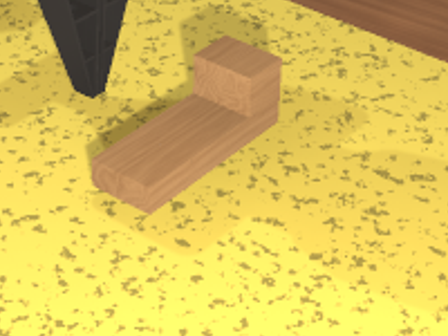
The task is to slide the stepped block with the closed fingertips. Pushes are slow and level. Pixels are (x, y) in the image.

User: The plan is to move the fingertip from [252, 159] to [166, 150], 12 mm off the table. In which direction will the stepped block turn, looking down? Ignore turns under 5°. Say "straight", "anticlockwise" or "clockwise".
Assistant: clockwise
